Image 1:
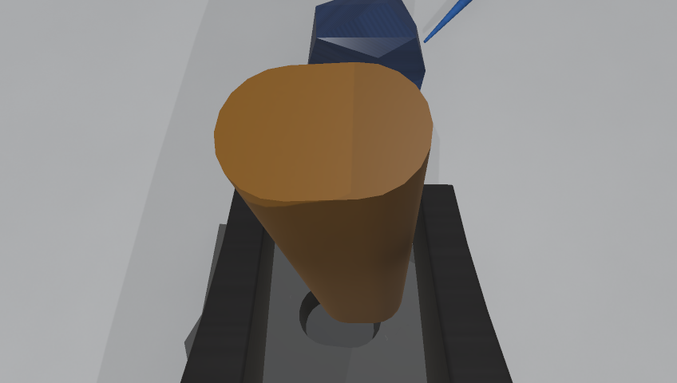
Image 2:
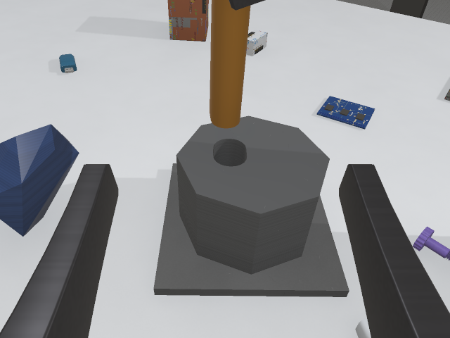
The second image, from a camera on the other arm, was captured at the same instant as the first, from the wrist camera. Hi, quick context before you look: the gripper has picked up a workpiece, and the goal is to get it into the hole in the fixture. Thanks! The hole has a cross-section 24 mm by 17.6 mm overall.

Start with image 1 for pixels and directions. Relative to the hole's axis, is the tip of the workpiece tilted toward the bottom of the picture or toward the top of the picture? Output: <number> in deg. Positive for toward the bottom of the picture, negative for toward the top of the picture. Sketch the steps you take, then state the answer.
Tip at (361, 294)
50 mm back along its center line: (349, 243)
If it were straight, that would be at (373, 245)
The difference has a component of 1.8 px toward the top of the picture
At about 5.69 px/mm, that's 1.8 / 5.69 = 0.3 mm
Its top leans asin(0.3 / 50) = 0° that way
Answer: 0

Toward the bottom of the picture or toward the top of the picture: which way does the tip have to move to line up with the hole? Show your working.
Tip at (361, 294), hole at (340, 315)
Gap along the axis ≈ 19.0 mm
Pushed straight in, it lands at (358, 305)
Its miss has a component of 10.3 px toward the top of the picture
Scale that way ≈ 3.46 px/mm
Offset = 10.3 / 3.46 = 3.0 mm
Answer: Down

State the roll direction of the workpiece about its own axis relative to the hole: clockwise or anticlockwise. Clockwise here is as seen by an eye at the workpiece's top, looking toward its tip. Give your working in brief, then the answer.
Across its tip, its midline runs from (321, 294) to (401, 293)
Matched to the hole, that would run from (322, 290) to (401, 298)
So it's rolled about 6° anticlockwise
Answer: Anticlockwise
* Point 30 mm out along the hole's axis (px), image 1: (340, 299)
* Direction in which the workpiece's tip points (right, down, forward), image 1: [0.08, 0.36, 0.93]
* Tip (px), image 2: (224, 115)
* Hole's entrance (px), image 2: (229, 151)
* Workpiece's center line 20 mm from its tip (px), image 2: (226, 80)
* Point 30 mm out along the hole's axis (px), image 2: (233, 101)
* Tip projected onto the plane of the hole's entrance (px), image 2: (223, 145)
